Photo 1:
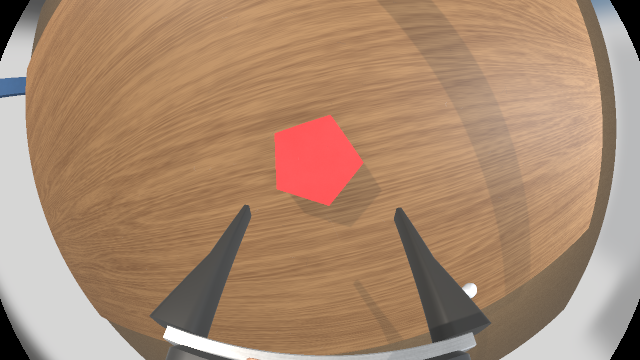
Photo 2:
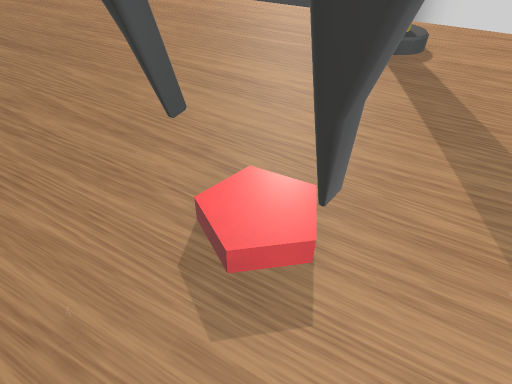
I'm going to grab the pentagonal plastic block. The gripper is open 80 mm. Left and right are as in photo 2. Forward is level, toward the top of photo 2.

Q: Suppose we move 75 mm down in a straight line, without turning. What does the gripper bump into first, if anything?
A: The table
